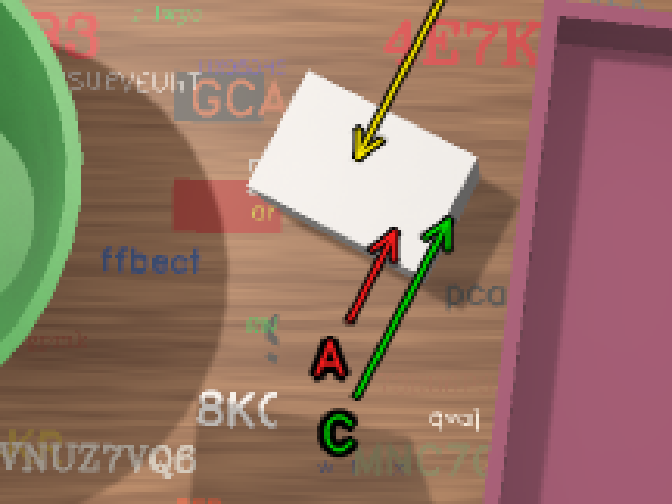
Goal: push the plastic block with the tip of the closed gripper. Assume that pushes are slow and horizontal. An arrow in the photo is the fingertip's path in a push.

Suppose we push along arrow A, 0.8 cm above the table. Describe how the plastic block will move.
It slides, and turns counterclockwise by about 20° (seen from above).
